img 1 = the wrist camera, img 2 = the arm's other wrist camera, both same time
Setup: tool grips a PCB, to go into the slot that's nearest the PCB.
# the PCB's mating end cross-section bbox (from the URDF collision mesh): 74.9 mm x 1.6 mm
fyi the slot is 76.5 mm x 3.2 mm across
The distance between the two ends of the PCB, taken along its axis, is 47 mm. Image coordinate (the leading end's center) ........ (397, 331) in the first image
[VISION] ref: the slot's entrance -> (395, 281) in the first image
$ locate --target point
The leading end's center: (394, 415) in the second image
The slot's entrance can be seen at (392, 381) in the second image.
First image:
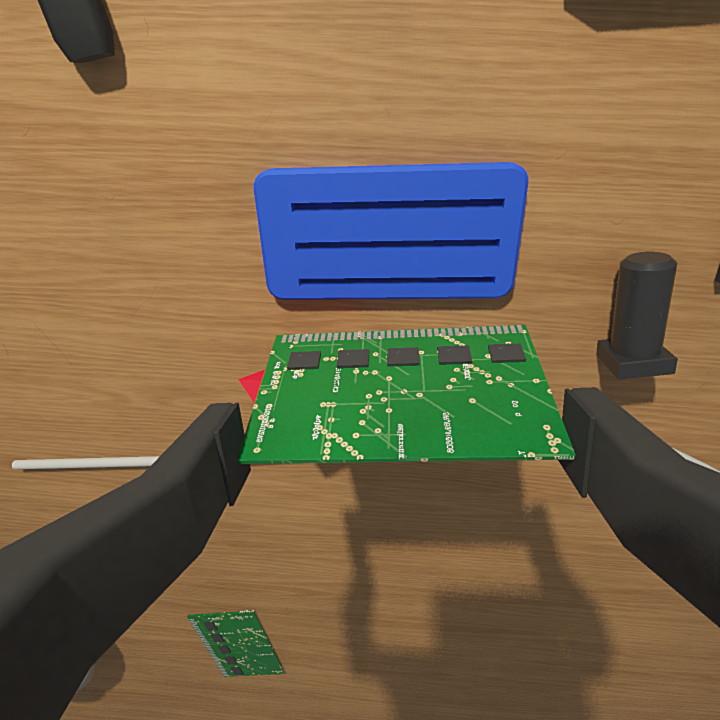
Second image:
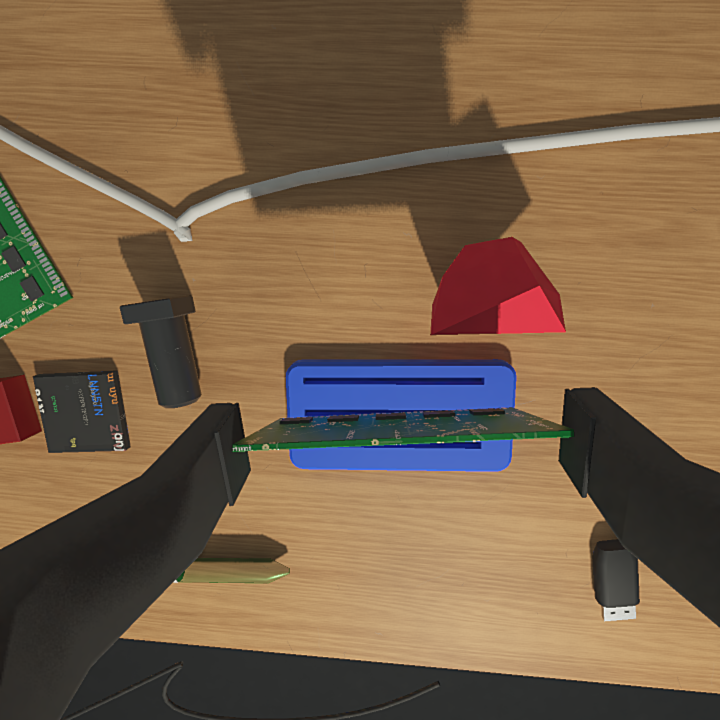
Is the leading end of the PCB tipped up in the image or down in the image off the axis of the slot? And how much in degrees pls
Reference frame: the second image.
Down, 12 degrees
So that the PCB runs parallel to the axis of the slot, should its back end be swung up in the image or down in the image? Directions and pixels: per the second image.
Down
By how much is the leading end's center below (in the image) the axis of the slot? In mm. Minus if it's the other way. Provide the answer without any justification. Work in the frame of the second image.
-0.2
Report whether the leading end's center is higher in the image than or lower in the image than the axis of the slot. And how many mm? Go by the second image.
Higher, 0.2 mm
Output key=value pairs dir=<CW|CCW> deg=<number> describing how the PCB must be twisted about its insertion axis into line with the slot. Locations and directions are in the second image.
dir=CW deg=3
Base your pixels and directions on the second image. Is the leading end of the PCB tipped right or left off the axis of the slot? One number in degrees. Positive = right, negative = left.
0
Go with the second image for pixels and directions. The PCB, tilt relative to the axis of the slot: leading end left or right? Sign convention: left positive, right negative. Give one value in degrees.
0
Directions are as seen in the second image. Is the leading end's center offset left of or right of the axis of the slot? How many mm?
0.0 mm
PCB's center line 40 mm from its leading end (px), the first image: (399, 434)
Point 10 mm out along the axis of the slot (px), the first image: (395, 290)
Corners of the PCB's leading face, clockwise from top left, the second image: (285, 417), (506, 407), (506, 412), (285, 422)
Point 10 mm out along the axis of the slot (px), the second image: (393, 387)
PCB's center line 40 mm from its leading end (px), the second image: (398, 435)
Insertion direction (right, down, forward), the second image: [0.06, -0.20, 0.98]
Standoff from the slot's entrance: 45.2 mm
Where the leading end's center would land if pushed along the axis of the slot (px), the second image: (392, 380)
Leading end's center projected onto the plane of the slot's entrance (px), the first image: (395, 282)
